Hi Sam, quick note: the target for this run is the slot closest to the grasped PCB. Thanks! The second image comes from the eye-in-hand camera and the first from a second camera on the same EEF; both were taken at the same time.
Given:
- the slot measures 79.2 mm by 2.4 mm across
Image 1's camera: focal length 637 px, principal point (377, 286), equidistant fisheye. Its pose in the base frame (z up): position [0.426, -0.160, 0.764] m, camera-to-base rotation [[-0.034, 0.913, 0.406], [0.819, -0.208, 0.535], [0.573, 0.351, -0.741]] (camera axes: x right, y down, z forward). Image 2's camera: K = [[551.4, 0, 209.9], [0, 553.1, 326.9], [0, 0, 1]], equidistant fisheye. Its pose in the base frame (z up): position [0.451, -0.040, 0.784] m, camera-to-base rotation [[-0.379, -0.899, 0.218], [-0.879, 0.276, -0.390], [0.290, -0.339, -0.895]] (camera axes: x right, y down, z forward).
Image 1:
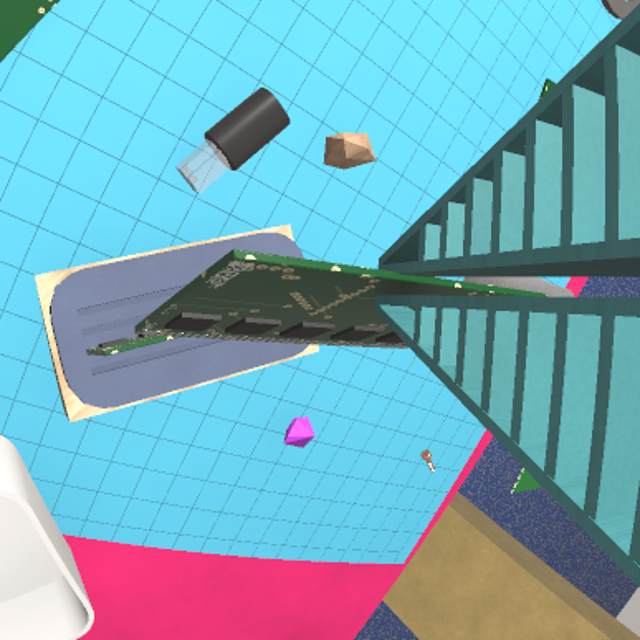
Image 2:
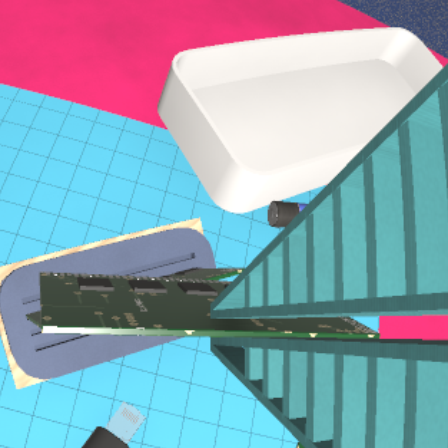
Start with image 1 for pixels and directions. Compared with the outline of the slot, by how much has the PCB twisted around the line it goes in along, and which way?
Clockwise, 16°.
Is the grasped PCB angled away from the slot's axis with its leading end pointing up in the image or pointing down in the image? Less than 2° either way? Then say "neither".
down
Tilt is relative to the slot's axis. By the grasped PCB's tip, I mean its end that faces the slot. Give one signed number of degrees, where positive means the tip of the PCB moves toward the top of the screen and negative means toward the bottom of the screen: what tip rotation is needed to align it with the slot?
11
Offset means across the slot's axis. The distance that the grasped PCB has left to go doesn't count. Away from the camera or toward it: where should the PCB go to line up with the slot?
Toward it
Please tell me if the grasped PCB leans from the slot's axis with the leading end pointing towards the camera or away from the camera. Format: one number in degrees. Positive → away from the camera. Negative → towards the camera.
-8
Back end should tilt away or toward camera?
toward
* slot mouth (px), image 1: (198, 344)
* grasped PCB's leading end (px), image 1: (285, 340)
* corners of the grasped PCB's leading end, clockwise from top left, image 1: (141, 327), (399, 343), (400, 348), (141, 334)
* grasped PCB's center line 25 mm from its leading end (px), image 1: (342, 315)
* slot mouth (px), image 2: (112, 276)
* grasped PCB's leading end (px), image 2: (172, 280)
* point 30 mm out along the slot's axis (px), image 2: (133, 277)
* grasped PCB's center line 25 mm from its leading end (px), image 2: (195, 302)
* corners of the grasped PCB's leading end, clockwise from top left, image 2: (45, 272), (285, 284), (284, 289), (45, 277)
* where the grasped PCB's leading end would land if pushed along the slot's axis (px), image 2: (108, 277)
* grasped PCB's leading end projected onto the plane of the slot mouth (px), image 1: (202, 342)
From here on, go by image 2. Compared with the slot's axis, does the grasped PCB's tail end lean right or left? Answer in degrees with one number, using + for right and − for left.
-7
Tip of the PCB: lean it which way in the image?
Left
